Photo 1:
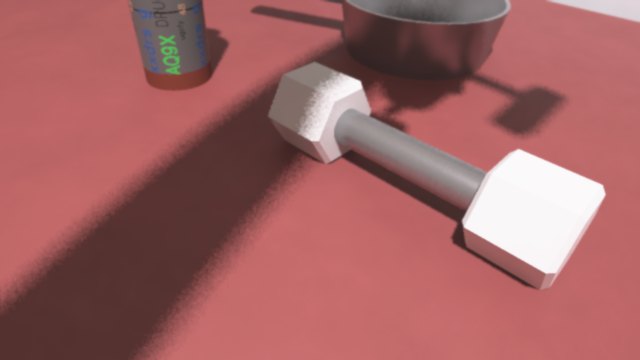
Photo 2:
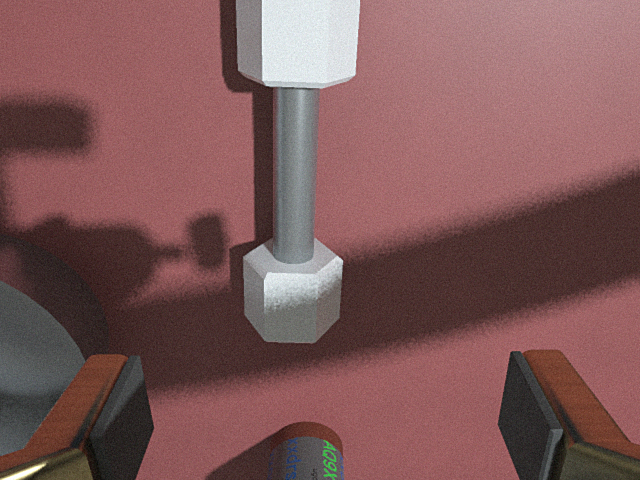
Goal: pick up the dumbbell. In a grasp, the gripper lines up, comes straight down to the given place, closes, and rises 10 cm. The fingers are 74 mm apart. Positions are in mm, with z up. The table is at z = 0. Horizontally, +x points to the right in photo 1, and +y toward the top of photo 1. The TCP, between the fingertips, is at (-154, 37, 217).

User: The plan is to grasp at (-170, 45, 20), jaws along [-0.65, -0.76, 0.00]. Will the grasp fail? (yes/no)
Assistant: no

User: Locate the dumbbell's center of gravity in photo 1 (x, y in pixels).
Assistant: (409, 157)
